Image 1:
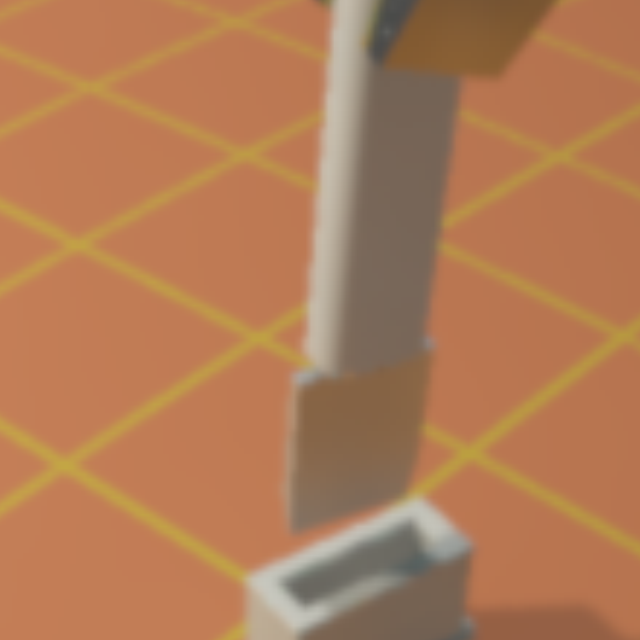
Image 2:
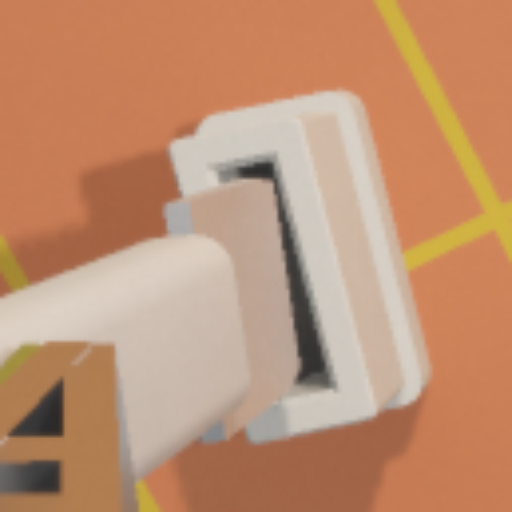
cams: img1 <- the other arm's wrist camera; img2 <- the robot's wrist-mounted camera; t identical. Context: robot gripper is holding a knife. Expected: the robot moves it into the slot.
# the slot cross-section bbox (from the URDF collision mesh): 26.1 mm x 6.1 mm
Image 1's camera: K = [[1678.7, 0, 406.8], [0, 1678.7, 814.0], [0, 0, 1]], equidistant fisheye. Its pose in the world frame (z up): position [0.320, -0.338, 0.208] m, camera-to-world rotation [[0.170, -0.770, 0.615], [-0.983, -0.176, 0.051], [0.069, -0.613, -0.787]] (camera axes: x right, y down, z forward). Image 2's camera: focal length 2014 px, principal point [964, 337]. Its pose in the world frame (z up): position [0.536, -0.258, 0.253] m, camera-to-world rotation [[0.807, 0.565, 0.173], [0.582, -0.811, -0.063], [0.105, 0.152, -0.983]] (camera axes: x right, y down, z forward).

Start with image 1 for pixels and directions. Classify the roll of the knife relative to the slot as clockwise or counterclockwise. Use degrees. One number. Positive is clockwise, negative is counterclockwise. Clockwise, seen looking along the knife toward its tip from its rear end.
+6.6
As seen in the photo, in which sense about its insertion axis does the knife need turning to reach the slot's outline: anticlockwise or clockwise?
anticlockwise
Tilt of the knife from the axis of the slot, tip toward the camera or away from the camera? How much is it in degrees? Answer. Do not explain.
away, 1.0°
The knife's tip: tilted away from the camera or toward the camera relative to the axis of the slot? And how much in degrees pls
away, 1.0°
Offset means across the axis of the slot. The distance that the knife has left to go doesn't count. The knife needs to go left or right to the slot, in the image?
Right
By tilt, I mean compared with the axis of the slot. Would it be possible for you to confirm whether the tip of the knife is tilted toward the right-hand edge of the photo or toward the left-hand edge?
It is tilted toward the left-hand edge.
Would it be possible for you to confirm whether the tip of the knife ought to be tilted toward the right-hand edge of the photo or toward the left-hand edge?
It ought to be tilted toward the right-hand edge.
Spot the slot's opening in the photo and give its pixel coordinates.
[362, 560]
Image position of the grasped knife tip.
[347, 514]
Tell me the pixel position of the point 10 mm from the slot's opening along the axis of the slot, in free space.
[365, 513]
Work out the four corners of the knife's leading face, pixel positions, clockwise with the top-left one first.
[288, 531], [401, 494], [405, 498], [292, 535]
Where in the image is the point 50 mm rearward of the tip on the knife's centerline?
[377, 245]
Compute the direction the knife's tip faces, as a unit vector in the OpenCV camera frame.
[-0.10, 0.60, 0.80]
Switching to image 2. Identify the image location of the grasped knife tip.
[281, 275]
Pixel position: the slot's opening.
[273, 282]
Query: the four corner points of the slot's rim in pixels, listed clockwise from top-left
[214, 172], [270, 160], [330, 390], [275, 402]
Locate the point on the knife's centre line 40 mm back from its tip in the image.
[161, 342]
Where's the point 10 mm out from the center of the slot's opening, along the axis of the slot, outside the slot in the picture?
[251, 294]
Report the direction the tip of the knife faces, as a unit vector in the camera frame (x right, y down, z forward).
[-0.07, -0.17, 0.98]
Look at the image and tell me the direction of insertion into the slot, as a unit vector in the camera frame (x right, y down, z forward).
[-0.10, -0.15, 0.98]
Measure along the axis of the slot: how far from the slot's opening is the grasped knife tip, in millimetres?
8.0 mm
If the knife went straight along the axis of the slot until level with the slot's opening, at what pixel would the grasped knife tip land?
[297, 267]
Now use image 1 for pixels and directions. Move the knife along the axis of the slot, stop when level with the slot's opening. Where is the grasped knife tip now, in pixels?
[345, 552]
